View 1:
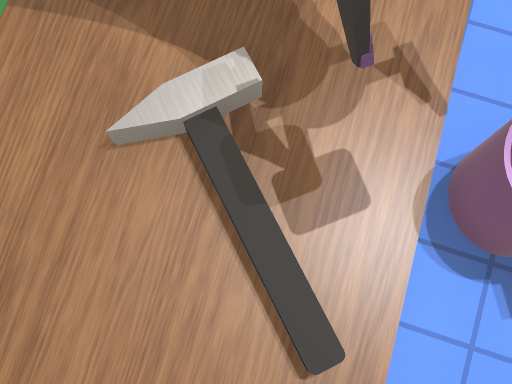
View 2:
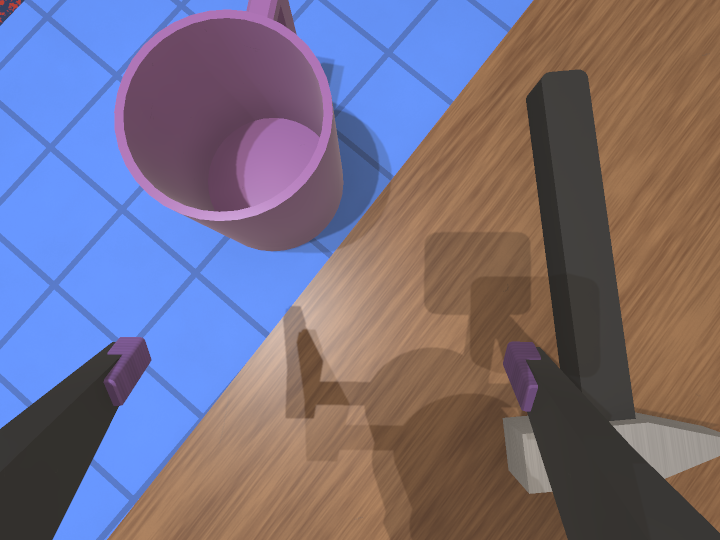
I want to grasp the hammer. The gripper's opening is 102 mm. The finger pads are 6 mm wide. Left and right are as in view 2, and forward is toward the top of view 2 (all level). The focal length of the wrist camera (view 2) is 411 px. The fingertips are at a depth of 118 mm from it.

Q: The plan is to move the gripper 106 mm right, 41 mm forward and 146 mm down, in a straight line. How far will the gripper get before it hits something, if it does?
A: About 122 mm

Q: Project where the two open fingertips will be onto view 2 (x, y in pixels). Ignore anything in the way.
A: (431, 259) and (589, 261)

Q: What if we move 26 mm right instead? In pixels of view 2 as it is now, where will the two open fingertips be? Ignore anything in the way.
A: (240, 348) and (597, 353)
